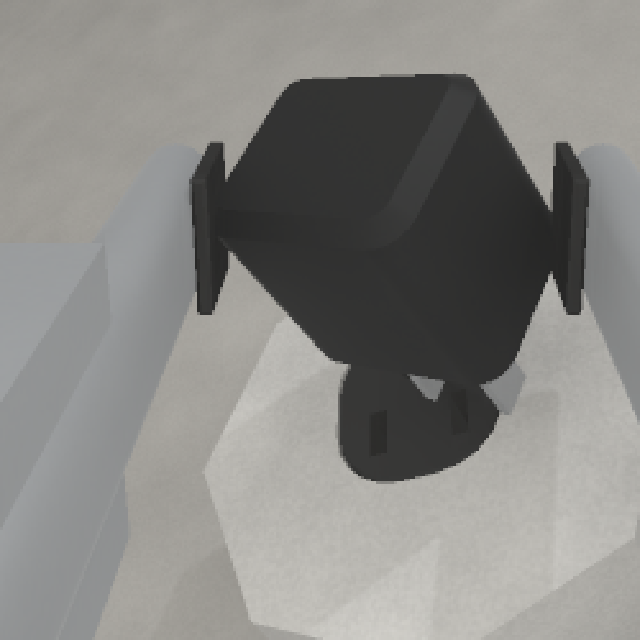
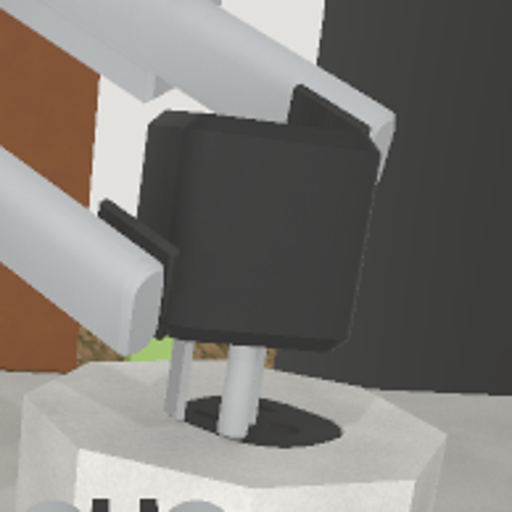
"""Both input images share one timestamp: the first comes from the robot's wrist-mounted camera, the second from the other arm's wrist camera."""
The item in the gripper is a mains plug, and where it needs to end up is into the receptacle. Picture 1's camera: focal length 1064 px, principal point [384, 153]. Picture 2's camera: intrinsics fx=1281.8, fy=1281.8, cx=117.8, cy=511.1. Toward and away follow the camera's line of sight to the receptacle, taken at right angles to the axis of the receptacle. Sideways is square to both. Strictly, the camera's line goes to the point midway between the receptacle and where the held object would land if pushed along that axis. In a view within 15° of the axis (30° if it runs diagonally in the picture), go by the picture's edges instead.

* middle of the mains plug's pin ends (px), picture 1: [490, 359]
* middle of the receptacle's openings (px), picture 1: [416, 393]
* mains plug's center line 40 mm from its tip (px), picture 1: [362, 186]
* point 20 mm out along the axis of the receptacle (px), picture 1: [363, 311]
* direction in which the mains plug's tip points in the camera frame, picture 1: [0.46, 0.65, 0.60]
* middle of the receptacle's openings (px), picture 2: [257, 419]
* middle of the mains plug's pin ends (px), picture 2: [219, 427]
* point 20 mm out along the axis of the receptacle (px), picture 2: [272, 305]
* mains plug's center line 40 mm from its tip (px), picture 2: [256, 178]
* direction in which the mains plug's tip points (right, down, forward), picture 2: [-0.12, 0.95, 0.29]
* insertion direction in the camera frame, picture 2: [-0.09, 0.93, 0.36]
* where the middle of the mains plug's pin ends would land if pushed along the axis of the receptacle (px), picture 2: [218, 433]
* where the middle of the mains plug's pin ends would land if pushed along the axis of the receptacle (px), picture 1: [492, 363]
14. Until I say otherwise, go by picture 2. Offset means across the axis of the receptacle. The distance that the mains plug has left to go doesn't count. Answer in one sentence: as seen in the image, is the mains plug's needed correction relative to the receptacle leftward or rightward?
Its needed correction is rightward.
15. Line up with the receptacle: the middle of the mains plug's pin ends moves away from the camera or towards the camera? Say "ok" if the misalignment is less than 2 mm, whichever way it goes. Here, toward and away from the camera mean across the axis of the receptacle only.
away
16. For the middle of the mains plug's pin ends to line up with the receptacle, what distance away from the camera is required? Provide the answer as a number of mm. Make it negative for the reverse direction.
+10.6
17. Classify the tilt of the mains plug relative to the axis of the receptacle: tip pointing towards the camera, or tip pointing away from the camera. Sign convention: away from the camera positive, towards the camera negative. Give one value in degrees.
-5
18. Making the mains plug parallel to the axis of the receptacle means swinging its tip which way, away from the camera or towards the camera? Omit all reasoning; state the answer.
away
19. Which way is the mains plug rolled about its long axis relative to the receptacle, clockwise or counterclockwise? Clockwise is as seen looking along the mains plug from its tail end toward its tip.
clockwise
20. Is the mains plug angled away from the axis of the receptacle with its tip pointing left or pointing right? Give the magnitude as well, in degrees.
left, 1°
